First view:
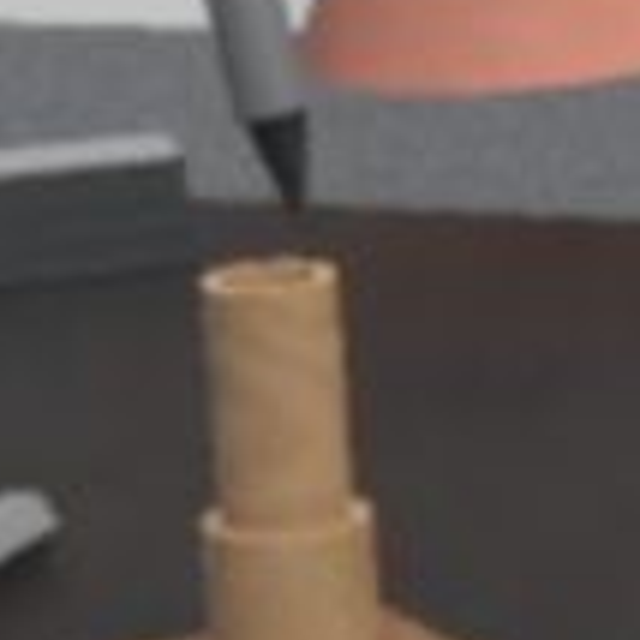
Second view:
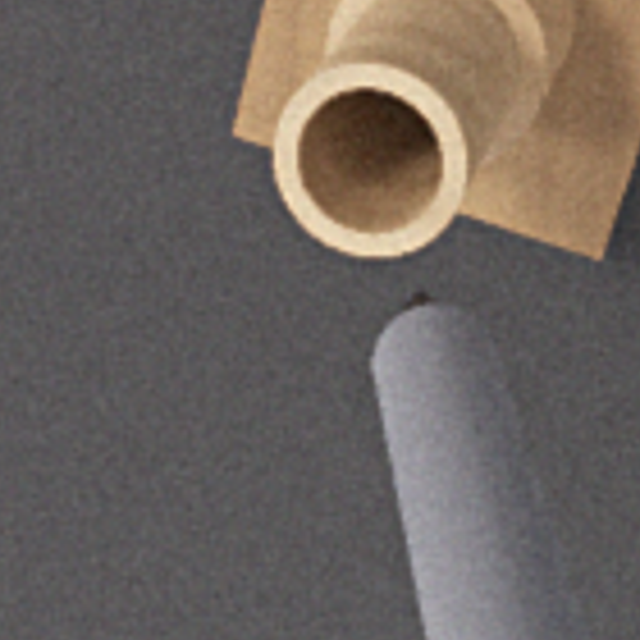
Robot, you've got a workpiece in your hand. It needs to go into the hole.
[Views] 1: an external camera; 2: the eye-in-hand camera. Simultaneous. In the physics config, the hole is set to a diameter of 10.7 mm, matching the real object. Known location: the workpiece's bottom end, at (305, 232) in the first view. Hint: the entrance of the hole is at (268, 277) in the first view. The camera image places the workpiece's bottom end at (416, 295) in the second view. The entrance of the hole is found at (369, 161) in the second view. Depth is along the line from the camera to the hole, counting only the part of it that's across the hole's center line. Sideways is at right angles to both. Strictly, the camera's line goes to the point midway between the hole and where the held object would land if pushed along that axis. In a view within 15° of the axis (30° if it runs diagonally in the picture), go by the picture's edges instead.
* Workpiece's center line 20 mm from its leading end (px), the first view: (257, 48)
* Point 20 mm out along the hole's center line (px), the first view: (253, 88)
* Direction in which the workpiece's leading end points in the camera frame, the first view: [0.25, 0.97, 0.01]
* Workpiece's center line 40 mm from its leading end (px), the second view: (482, 545)
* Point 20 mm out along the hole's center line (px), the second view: (306, 257)
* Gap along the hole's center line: 2.5 mm
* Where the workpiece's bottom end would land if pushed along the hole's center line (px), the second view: (423, 282)
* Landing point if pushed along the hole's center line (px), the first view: (306, 255)

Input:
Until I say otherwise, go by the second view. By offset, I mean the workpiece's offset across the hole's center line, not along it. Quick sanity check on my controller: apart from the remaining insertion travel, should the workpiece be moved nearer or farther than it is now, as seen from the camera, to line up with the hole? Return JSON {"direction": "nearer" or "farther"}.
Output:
{"direction": "nearer"}

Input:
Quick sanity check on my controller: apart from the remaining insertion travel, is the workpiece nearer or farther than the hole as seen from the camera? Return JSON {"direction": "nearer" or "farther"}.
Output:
{"direction": "farther"}

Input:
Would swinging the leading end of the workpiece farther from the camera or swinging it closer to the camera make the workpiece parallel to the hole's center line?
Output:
Closer

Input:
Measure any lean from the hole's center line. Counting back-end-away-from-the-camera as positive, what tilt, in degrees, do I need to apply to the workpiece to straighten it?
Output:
8 degrees

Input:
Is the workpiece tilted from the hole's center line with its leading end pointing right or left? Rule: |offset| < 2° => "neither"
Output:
Left

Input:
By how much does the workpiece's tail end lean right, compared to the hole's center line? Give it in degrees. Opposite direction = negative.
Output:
14

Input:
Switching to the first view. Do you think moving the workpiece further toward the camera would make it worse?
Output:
No

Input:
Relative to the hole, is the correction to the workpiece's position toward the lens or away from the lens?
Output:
Toward the lens

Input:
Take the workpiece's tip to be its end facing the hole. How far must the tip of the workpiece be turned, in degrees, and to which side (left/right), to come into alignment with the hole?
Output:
10 degrees, left

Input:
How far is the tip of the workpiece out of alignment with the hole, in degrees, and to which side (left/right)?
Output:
10 degrees, right
